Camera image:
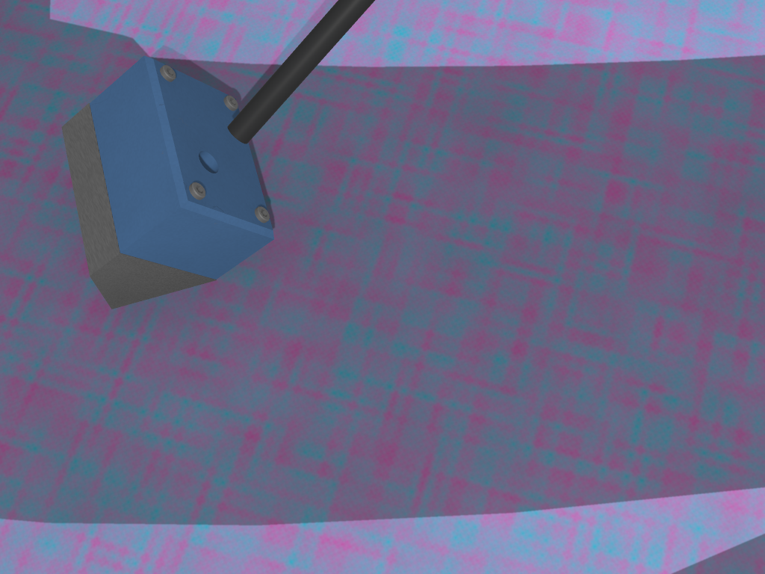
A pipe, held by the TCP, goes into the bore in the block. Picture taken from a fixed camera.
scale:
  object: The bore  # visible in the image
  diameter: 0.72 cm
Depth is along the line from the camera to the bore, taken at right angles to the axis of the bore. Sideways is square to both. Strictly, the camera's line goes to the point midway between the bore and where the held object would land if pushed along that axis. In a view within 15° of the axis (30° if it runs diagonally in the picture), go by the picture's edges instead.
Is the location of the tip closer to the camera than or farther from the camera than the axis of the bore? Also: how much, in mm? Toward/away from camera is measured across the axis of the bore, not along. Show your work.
Tip at [237, 134], bore at [208, 162]
Gap along the axis ≈ 11.2 mm
Pushed straight in, it lands at [209, 156]
Its miss has a component of 4.3 px farther from the camera
Scale that way ≈ 1.85 px/mm
Offset = 4.3 / 1.85 = 2.3 mm
Answer: 2.3 mm farther
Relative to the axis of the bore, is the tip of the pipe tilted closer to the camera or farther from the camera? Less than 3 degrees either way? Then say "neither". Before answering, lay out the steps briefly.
If it were straight, the pipe would be seen about 61° from end-on
It's seen about 72° from end-on
Its tail end leans 72 - 61 = 11° farther from the camera, so its tip points closer to the camera
Answer: Closer
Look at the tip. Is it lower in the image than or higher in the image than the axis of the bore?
Higher
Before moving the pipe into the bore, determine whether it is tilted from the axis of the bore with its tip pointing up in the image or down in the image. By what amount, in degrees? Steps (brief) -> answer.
Tip at [237, 134]
30 mm back along its center line: [309, 53]
If it were straight, that would be at [317, 72]
The difference has a component of 20.4 px up in the image
At about 3.92 px/mm, that's 20.4 / 3.92 = 5.2 mm
Its tail end leans asin(5.2 / 30) = 10° that way, so its tip points down in the image
Answer: 10 degrees down
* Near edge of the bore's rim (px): [203, 166]
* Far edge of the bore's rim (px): [213, 158]
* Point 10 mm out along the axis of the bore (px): [233, 142]
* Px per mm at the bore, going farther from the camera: 1.9
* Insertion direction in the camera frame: [-0.76, 0.47, 0.45]
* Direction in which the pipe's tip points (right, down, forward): [-0.68, 0.67, 0.31]
